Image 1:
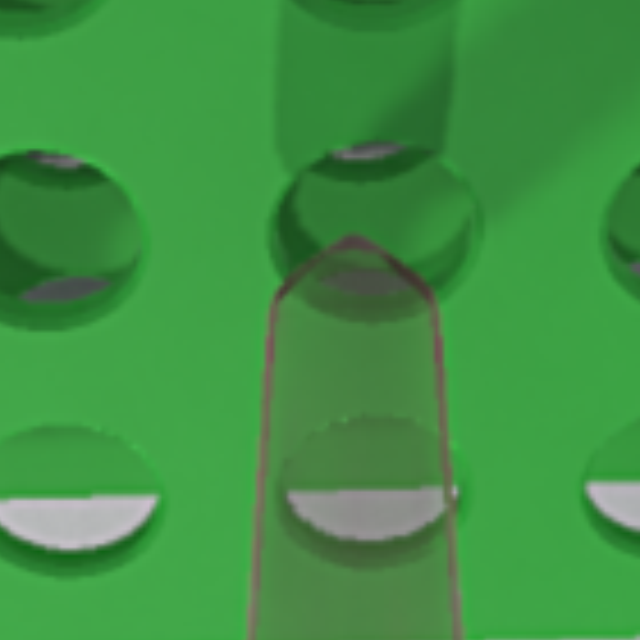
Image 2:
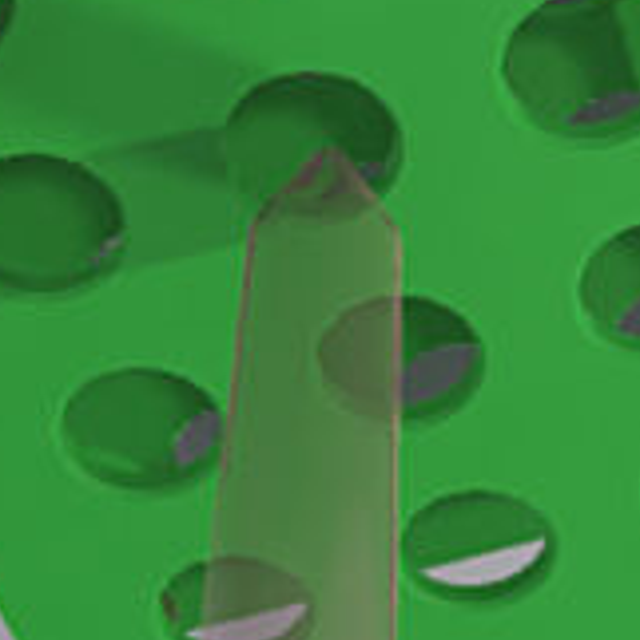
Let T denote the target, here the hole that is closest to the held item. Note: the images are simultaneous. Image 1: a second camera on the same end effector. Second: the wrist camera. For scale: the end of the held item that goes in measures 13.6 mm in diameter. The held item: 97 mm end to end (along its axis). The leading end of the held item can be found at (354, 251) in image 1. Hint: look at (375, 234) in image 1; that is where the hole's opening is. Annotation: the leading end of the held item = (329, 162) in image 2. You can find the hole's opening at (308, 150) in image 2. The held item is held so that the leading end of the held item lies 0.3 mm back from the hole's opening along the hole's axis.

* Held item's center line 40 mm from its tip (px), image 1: (354, 538)
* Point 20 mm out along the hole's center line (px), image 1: (389, 374)
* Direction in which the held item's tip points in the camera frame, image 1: [0.00, -0.50, 0.86]
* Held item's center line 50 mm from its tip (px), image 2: (301, 592)
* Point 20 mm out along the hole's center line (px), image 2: (307, 282)
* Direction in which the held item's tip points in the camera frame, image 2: [0.00, -0.51, 0.86]
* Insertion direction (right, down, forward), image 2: [-0.05, -0.46, 0.89]
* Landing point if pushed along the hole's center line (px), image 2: (329, 160)
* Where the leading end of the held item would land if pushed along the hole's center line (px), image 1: (353, 249)
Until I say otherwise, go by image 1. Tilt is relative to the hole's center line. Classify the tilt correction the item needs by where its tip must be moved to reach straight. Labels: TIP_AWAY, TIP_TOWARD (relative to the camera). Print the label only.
TIP_TOWARD
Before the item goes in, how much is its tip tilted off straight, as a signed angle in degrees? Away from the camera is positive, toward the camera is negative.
+4°
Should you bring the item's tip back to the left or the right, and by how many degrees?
The left, 2°
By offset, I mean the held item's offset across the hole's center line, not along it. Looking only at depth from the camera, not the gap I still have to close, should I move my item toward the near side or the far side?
Toward the near side.
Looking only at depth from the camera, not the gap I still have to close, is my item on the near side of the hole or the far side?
It's on the far side.
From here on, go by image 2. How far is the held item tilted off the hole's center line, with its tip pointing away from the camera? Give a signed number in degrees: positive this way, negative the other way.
-3
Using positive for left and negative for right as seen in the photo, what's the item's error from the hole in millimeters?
-2 mm
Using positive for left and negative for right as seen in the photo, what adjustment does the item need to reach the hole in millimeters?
+2 mm
